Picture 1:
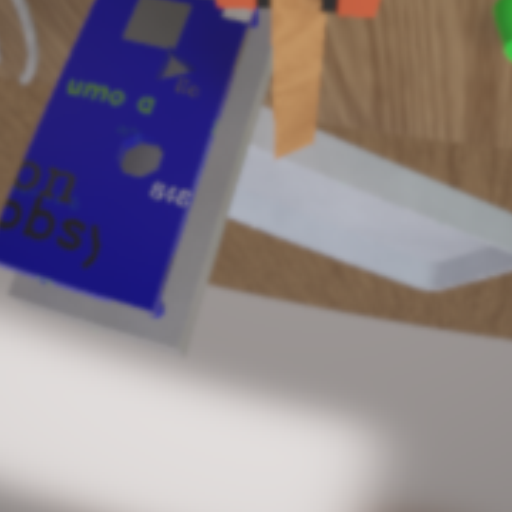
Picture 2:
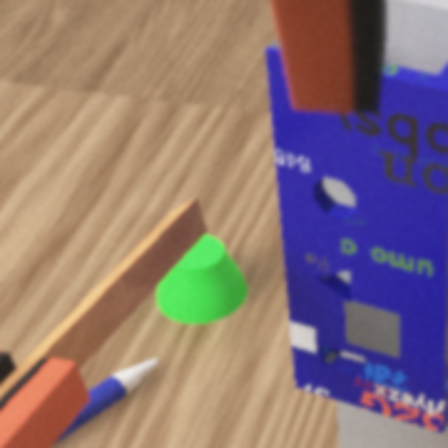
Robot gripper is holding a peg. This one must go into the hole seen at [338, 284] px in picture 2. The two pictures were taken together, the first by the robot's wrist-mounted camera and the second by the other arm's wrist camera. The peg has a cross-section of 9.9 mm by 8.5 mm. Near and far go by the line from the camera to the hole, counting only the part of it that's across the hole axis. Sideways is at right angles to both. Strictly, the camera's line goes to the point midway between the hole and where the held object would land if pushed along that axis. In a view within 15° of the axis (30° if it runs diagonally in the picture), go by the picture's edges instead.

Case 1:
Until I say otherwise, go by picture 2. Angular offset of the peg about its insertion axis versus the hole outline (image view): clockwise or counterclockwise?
counterclockwise
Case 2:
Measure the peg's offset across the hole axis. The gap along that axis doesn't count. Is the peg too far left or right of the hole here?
left
